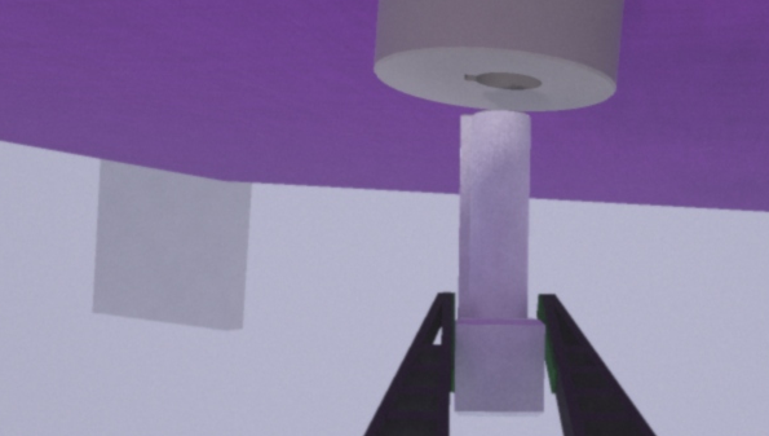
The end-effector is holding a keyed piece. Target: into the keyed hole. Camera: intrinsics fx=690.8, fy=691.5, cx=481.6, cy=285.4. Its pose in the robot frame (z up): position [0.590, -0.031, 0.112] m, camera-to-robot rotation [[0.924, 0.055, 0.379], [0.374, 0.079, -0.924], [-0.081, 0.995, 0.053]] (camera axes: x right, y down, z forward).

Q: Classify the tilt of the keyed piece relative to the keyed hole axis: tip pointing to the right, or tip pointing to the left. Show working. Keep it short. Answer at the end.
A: Tip at [500, 116]
50 mm back along its center line: [496, 375]
If it were straight, that would be at [479, 372]
The difference has a component of 16.9 px to the right
At about 5.13 px/mm, that's 16.9 / 5.13 = 3.3 mm
Its rear end leans asin(3.3 / 50) = 4° that way, so its tip points to the left
=> left
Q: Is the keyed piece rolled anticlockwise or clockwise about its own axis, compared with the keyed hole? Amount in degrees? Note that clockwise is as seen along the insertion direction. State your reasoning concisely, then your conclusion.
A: Across its tip, its midline runs from [468, 115] to [533, 117]
Matched to the keyed hole, that would run from [468, 115] to [533, 117]
So it's rolled about 0°
=> 0°
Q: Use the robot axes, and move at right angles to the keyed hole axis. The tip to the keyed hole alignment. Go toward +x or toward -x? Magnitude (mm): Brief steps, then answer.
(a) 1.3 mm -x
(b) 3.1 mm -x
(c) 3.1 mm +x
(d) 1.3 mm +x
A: Move to the right ≈ 0.9 mm, along [0.92, 0.39, 0.00]
Move away from the viewer ≈ 1.2 mm, along [0.39, -0.92, 0.00]
x: 0.9 × 0.92 + 1.2 × 0.39 = 1.3 mm
=> d
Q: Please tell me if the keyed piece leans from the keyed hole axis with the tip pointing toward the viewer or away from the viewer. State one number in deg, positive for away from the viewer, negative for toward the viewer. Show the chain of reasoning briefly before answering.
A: If it were straight, the keyed piece would be seen about 79° from end-on
It's seen about 75° from end-on
Its rear end leans 79 - 75 = 4° toward the viewer, so its tip points away from the viewer
=> 4
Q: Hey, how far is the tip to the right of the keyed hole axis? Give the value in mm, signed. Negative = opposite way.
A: -0.9
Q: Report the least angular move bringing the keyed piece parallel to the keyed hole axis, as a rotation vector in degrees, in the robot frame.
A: [5, -2, 0]
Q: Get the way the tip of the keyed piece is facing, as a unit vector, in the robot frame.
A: [-0.03, -0.09, -1.00]
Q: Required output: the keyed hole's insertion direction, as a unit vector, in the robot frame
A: [0.00, 0.00, -1.00]
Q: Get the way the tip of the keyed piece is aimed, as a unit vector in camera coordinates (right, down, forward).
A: [0.02, -1.00, 0.02]
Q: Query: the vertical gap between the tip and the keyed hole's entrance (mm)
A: 7.1
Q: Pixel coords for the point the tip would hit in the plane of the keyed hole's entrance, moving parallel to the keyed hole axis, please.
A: [503, 79]
